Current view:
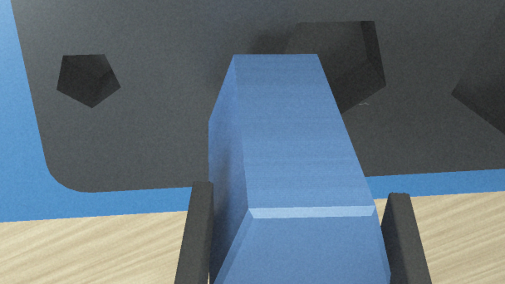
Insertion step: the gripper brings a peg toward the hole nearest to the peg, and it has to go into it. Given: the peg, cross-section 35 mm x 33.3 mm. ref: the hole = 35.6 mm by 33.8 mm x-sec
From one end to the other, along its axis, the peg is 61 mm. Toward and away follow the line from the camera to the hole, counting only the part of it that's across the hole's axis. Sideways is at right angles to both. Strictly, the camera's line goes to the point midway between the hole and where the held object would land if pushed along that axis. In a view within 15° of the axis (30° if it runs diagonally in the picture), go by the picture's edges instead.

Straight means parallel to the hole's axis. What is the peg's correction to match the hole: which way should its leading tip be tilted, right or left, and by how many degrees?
Left, 3 degrees

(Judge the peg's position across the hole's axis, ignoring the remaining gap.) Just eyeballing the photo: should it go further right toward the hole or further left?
It should go further right.
